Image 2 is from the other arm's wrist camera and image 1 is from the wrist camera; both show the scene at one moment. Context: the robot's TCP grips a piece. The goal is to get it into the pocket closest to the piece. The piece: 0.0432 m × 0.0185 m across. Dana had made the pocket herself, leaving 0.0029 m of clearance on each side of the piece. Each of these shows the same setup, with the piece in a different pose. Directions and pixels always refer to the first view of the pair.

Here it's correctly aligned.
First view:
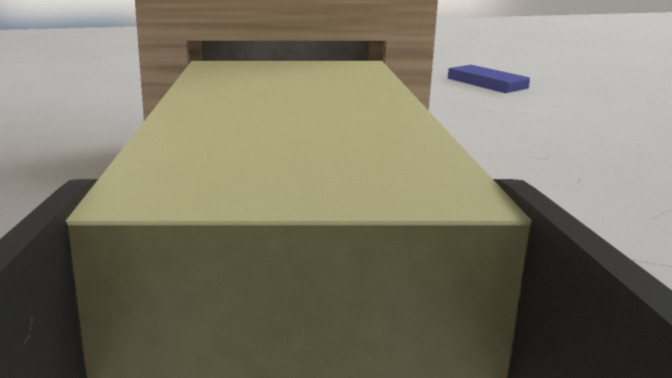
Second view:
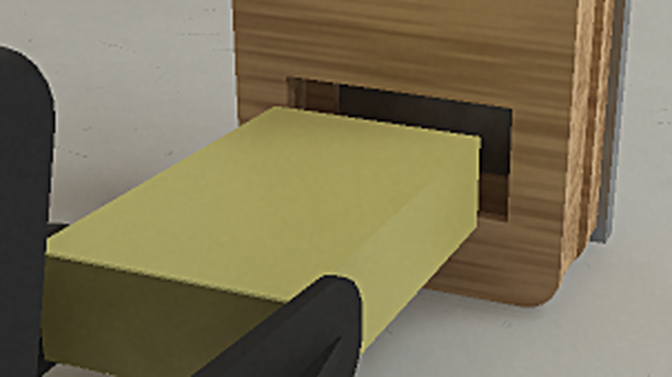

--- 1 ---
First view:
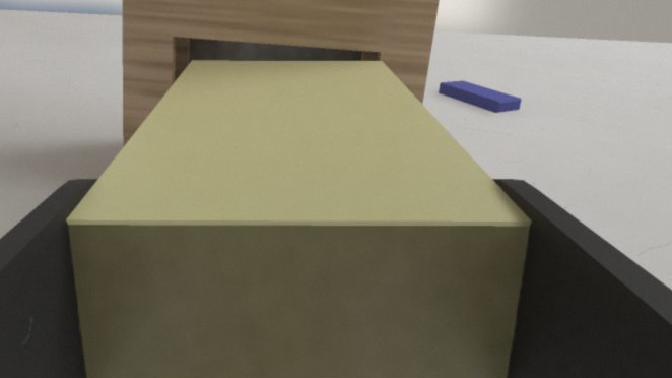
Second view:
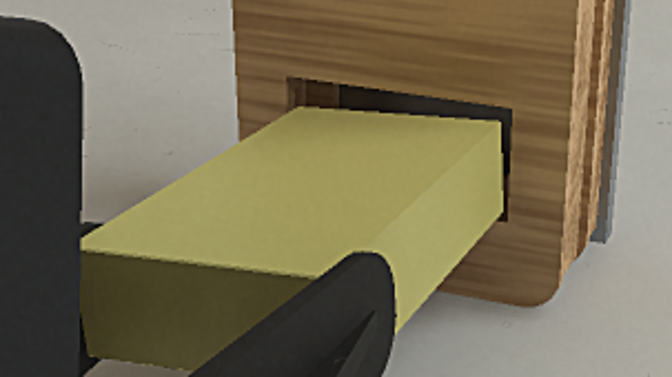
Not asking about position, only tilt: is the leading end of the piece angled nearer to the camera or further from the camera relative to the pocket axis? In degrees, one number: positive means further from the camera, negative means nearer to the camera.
0

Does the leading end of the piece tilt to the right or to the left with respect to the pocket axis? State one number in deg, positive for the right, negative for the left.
0

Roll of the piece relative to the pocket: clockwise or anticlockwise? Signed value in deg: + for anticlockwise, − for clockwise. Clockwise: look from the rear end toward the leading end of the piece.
4

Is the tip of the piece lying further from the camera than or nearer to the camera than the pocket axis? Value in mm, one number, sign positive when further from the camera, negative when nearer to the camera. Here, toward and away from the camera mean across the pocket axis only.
0.0

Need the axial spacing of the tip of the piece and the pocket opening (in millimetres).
5.1 mm
